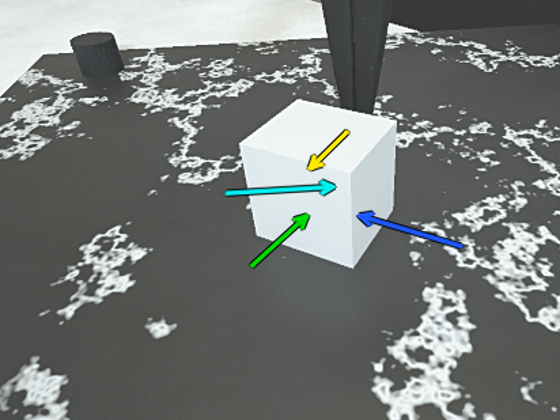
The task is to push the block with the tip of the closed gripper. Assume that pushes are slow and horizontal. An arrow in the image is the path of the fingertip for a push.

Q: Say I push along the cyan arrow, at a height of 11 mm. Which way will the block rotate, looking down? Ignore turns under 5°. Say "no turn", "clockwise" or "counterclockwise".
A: clockwise
